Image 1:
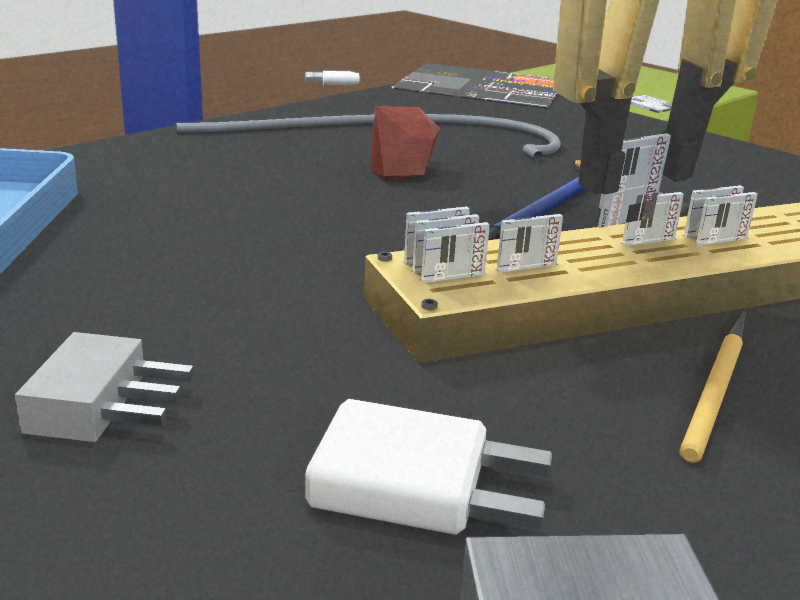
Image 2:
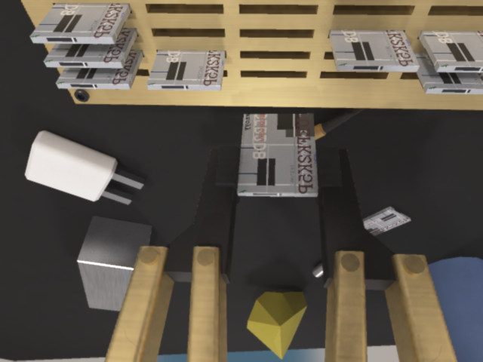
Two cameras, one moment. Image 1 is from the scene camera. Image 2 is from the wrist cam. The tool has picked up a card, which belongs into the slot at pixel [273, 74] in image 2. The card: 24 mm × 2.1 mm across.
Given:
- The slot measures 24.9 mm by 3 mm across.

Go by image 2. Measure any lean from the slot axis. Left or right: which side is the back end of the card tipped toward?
Left

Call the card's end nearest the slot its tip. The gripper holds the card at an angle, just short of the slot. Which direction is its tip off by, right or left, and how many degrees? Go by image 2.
Right, 2.1 degrees

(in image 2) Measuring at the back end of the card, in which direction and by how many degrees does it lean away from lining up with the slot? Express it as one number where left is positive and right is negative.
+2.1°

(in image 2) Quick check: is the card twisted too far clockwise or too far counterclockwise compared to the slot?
counterclockwise

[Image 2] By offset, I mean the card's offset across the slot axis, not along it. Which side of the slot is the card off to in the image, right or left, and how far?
Right, 1.2 mm

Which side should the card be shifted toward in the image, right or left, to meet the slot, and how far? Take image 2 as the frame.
Left, 1.2 mm

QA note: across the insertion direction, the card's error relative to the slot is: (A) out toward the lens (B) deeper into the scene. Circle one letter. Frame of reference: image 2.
B

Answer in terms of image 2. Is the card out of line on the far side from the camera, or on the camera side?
On the far side from the camera, 3.7 mm.

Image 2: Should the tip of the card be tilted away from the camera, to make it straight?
Yes
